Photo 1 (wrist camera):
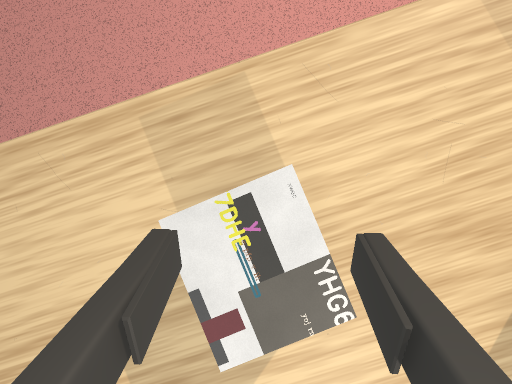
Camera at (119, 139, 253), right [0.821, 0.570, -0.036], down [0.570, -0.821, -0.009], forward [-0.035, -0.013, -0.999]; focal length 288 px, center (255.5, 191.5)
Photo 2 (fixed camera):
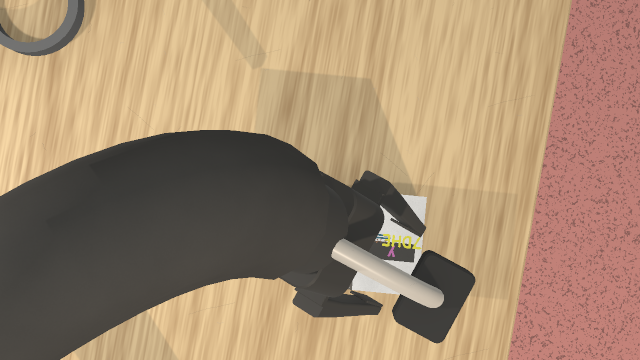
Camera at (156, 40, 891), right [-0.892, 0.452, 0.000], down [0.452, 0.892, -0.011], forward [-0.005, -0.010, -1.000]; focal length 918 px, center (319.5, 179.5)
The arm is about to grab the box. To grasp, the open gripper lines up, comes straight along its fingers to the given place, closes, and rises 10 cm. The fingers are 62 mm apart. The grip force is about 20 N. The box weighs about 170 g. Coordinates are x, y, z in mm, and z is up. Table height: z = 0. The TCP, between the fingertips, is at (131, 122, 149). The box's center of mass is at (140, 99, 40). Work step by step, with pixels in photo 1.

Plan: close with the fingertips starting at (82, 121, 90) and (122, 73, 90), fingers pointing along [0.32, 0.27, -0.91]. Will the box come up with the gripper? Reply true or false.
Open fingertips: (193, 183) and (203, 292)
Their height above the table: 90 mm
Way in: clear.
Between the pads: nothing. They close 8 mm short of it.
Answer: false
